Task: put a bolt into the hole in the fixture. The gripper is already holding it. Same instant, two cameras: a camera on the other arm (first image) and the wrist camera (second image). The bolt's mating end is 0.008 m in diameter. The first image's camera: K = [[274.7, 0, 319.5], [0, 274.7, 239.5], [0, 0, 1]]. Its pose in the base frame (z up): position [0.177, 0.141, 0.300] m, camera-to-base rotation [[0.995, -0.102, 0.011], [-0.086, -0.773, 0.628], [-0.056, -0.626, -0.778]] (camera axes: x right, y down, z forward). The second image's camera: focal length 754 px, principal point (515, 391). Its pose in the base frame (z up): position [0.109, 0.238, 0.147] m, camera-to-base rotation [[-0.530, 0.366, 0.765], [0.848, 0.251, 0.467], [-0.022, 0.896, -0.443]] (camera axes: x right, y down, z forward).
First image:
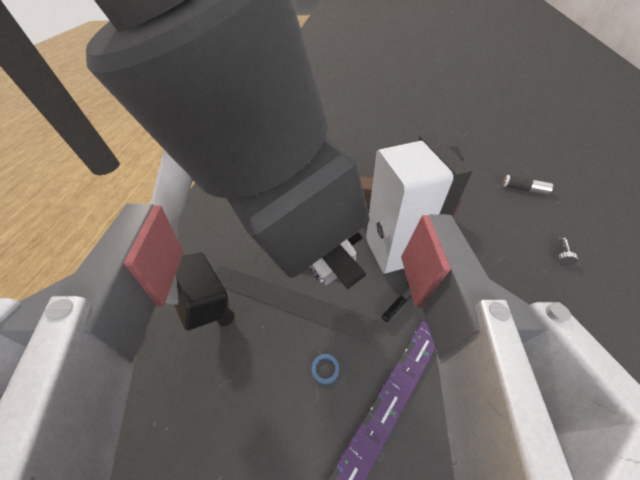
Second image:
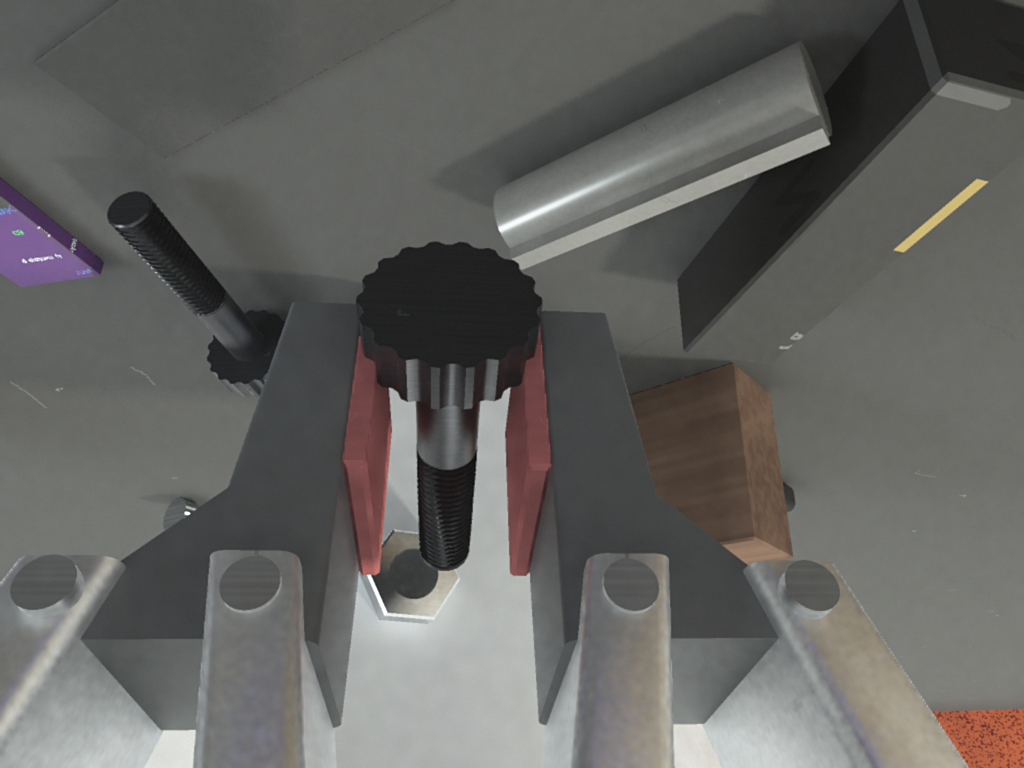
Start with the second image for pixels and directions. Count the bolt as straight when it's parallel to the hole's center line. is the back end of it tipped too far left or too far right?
left
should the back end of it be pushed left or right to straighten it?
right
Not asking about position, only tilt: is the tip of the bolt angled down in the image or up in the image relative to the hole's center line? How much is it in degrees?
15° down
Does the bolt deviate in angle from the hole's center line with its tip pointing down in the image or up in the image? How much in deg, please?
15° down
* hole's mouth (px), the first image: (380, 230)
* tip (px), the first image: (360, 235)
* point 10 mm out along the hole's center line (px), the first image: (369, 233)
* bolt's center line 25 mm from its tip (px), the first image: (337, 252)
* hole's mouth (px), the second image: (413, 573)
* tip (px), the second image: (444, 549)
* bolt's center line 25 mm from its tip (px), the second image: (446, 456)
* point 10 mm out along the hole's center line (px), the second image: (429, 561)
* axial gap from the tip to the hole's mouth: 18 mm
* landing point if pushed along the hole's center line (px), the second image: (415, 573)
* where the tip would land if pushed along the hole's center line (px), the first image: (379, 230)
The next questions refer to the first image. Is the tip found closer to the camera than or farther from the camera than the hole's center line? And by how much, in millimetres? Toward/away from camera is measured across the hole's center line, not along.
0 mm
